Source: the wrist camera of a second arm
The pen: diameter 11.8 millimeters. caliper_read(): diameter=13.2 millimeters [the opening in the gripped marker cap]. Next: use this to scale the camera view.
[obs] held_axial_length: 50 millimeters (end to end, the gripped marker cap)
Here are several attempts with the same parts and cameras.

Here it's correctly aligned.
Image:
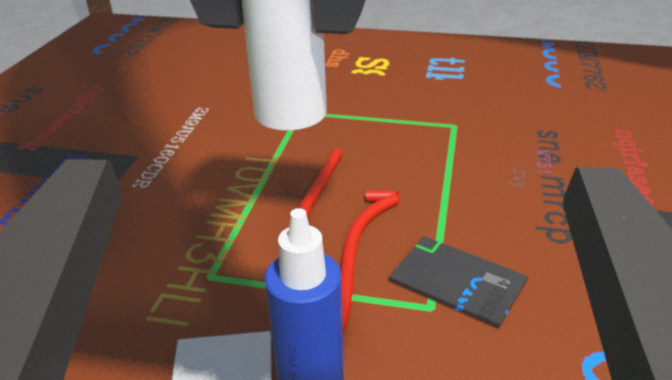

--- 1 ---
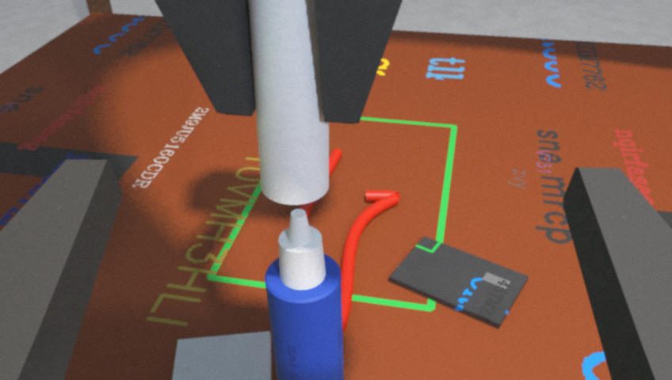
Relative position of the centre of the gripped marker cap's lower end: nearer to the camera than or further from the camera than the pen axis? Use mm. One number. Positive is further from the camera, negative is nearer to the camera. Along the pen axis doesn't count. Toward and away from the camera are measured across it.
-1.7
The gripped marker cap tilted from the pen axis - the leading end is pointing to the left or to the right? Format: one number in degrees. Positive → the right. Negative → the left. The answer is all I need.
-2
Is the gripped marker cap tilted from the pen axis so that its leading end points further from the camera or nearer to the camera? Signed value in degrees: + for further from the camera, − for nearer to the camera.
-2
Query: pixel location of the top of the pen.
[298, 213]
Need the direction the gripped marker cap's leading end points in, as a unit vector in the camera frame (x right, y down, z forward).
[-0.01, 0.84, 0.55]

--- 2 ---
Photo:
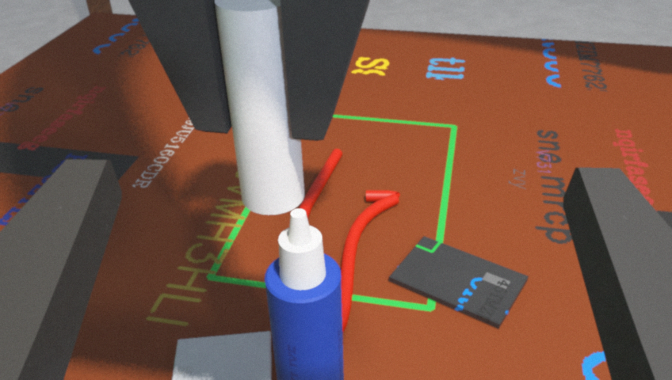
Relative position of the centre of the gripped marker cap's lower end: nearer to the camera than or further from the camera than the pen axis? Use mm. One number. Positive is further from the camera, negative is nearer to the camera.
7.5
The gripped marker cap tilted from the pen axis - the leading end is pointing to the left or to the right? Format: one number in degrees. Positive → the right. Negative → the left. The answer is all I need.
0
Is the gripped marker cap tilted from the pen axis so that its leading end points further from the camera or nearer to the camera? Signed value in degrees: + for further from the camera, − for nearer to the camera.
0
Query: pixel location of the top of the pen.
[298, 213]
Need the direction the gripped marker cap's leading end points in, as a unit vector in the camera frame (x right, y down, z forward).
[0.02, 0.82, 0.57]

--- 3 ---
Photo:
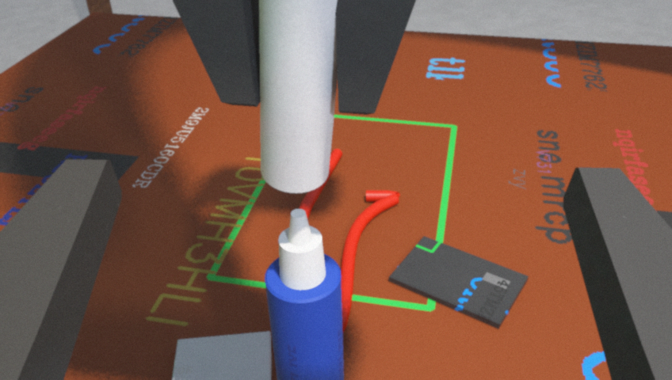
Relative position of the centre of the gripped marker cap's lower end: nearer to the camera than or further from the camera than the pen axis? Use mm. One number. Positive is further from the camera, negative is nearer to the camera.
-0.1
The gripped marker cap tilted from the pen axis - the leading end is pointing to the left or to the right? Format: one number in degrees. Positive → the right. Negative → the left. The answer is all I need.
-5
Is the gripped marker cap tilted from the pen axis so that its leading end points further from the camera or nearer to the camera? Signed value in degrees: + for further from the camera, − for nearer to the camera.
9
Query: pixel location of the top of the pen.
[298, 213]
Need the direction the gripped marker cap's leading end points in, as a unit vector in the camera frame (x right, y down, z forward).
[-0.08, 0.72, 0.69]

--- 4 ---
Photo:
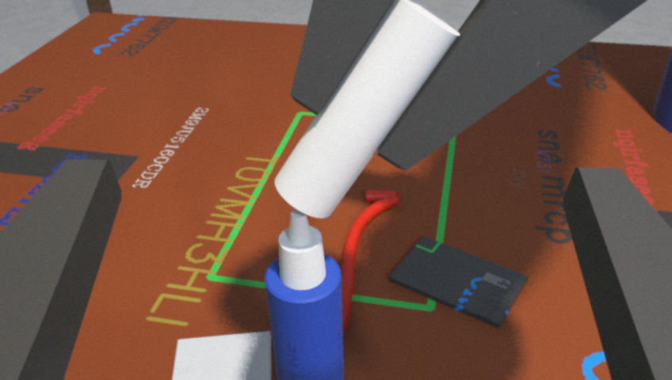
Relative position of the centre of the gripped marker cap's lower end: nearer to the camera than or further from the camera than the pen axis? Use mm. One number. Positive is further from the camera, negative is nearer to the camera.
-0.8
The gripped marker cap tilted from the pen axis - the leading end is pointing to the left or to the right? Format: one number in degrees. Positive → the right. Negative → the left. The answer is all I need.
-34
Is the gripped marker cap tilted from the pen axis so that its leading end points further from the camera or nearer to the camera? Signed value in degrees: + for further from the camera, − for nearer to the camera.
-4
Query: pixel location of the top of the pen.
[298, 213]
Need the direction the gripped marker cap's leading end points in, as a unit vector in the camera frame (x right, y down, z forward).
[-0.53, 0.75, 0.39]

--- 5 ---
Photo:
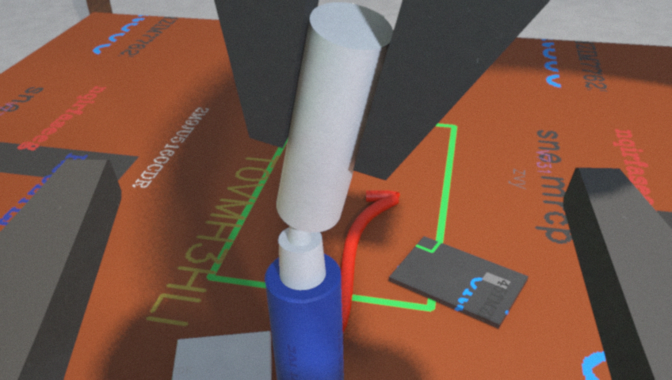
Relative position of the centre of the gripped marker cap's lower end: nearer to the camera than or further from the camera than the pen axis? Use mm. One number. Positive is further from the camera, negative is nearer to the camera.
-1.0
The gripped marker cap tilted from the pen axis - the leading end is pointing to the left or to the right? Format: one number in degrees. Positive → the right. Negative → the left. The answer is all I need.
-11
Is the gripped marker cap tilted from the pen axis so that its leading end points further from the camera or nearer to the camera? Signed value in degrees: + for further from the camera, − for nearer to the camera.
11
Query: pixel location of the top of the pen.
[298, 213]
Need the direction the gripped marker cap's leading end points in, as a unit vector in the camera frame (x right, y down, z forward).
[-0.19, 0.69, 0.70]

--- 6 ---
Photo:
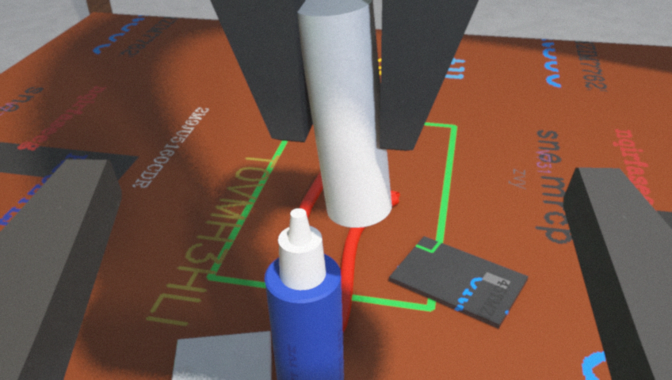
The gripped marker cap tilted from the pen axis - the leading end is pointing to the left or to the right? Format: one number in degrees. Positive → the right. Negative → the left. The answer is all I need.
6
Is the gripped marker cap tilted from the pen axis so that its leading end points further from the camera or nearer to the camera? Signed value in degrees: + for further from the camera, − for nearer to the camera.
-2
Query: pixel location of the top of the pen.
[298, 213]
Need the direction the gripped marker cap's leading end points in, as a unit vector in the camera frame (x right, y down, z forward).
[0.12, 0.83, 0.55]
